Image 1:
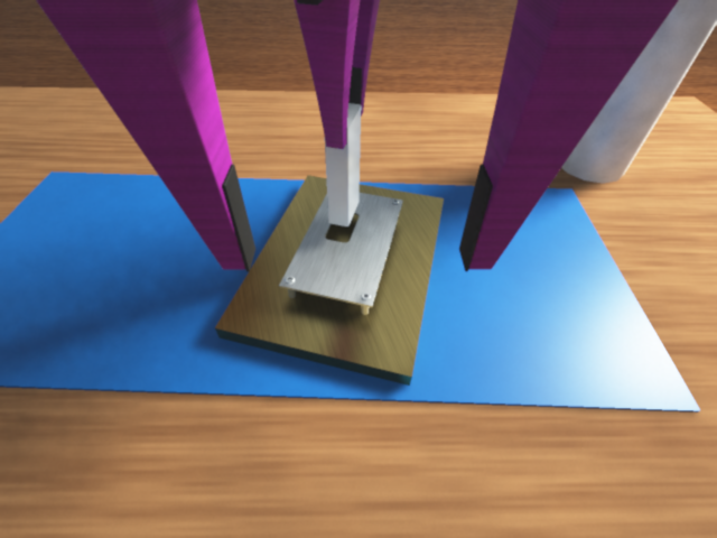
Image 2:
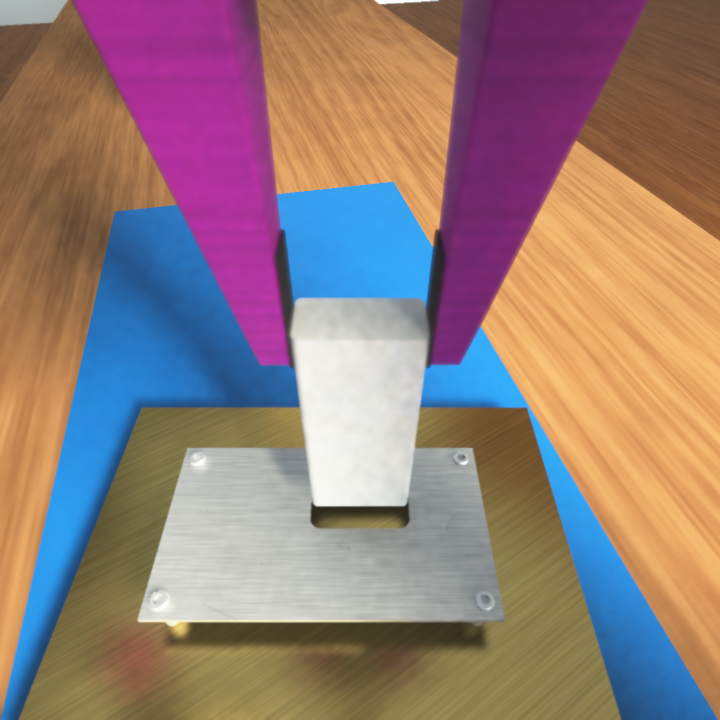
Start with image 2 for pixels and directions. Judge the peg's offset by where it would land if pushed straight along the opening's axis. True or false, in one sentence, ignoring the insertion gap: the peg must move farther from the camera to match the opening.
True, it must move farther from the camera.
